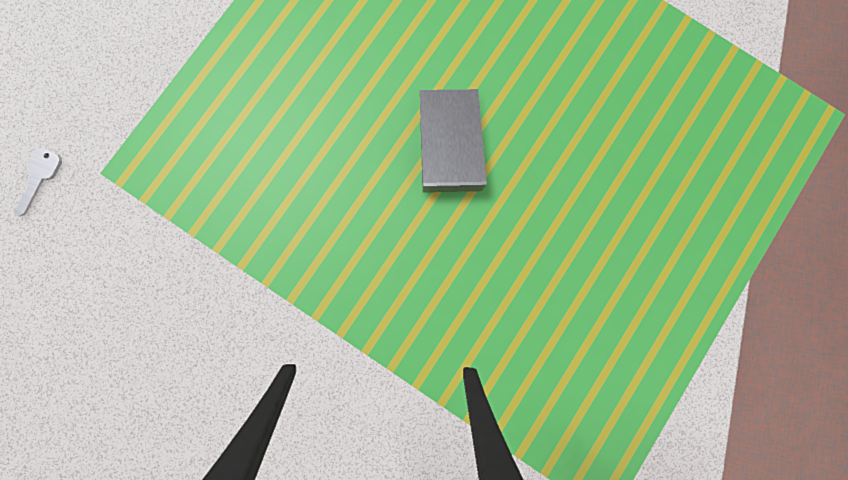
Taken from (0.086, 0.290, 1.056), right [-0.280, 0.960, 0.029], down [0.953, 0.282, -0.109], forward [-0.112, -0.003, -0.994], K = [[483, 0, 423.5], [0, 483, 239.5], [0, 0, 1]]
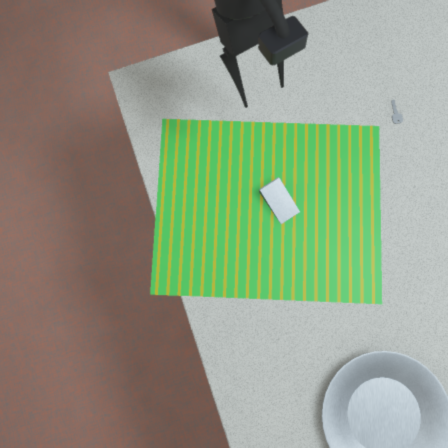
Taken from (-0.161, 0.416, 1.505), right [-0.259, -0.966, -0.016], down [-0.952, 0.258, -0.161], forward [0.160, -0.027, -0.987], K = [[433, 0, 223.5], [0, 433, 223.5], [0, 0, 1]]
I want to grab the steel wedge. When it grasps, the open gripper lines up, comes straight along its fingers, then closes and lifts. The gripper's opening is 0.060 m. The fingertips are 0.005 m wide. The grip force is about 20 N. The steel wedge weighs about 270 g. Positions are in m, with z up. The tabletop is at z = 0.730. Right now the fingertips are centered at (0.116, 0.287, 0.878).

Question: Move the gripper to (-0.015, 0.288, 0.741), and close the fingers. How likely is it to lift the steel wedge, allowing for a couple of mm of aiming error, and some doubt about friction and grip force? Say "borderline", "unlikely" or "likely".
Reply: borderline
